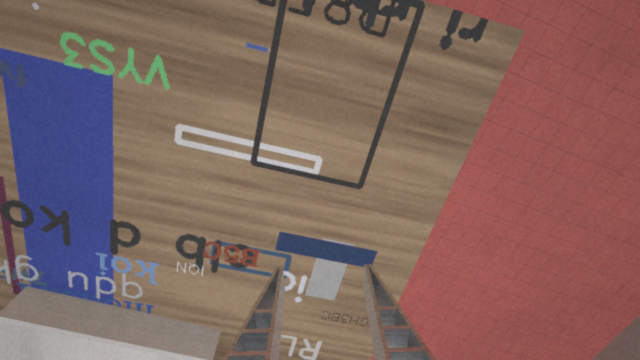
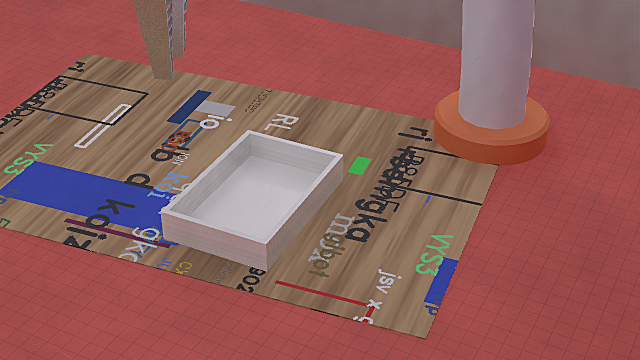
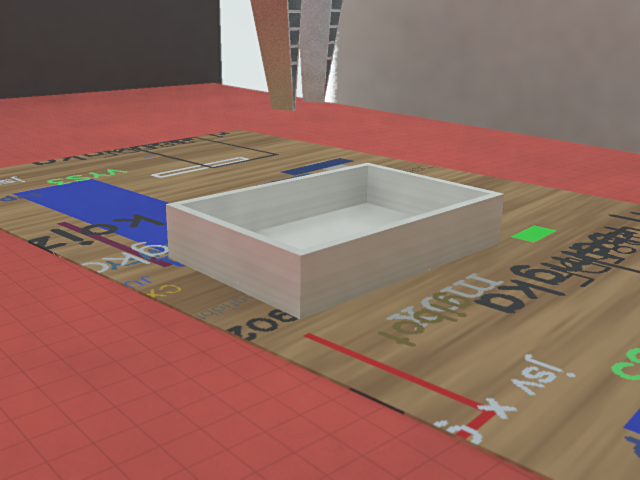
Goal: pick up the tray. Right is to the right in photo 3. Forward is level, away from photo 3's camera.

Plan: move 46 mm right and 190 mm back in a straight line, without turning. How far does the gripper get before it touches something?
All the way
